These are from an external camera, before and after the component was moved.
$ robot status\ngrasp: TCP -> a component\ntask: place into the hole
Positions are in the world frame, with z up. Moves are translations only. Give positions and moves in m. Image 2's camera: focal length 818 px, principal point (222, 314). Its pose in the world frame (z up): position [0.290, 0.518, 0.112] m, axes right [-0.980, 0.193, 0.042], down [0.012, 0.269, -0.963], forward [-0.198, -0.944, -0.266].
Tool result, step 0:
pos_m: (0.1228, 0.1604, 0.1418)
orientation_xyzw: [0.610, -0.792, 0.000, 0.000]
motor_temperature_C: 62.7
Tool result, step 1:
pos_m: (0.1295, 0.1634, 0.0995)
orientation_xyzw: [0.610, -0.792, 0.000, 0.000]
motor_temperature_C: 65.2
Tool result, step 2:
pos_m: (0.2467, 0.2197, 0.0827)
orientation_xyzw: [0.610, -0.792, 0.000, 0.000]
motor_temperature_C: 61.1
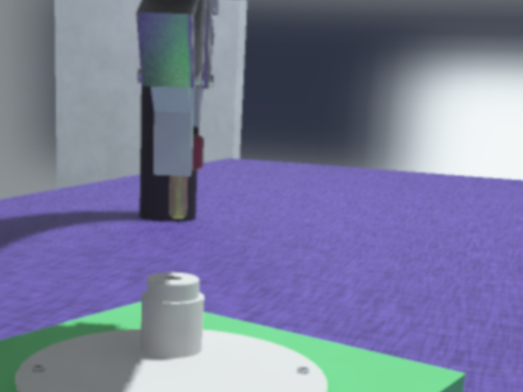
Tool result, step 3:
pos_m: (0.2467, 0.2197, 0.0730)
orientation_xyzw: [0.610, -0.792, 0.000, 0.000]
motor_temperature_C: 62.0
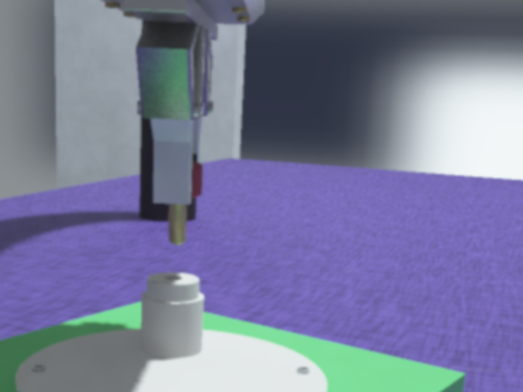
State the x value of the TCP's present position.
0.2467 m
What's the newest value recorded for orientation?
[0.610, -0.792, 0.000, 0.000]
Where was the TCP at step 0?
(0.1228, 0.1604, 0.1418)
